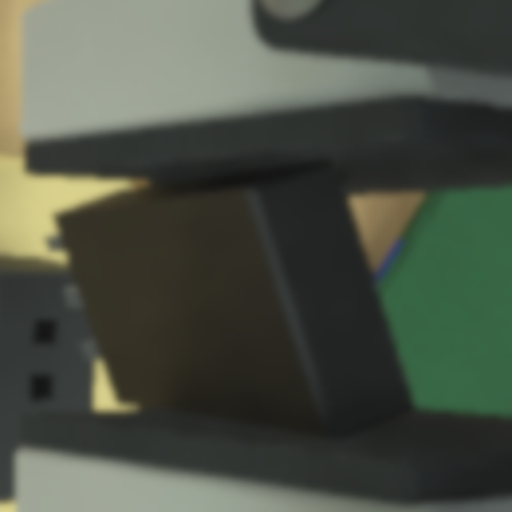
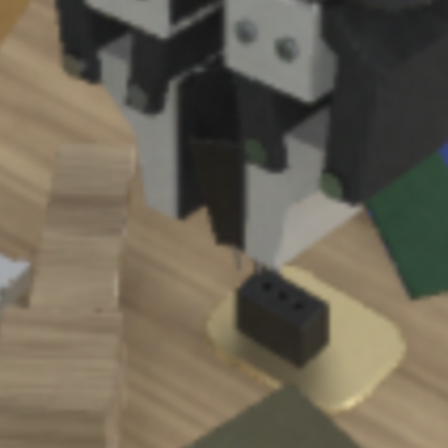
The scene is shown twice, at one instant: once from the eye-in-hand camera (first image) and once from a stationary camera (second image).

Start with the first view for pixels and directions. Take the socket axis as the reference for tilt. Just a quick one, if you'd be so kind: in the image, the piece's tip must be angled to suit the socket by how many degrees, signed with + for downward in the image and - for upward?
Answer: -4°
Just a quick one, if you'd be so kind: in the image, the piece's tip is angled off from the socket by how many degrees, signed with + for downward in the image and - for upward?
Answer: +4°
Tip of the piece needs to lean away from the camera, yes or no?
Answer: No
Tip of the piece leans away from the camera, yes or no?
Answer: Yes
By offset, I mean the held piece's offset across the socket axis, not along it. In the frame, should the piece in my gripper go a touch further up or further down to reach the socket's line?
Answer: down
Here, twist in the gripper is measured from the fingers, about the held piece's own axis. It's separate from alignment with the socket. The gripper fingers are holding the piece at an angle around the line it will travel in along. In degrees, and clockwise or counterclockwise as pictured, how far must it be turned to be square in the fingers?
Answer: 21 degrees, clockwise
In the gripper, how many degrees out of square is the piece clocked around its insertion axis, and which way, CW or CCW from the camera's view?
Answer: 21° CCW
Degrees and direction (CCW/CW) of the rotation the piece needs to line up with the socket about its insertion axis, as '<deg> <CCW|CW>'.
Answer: 21 CW
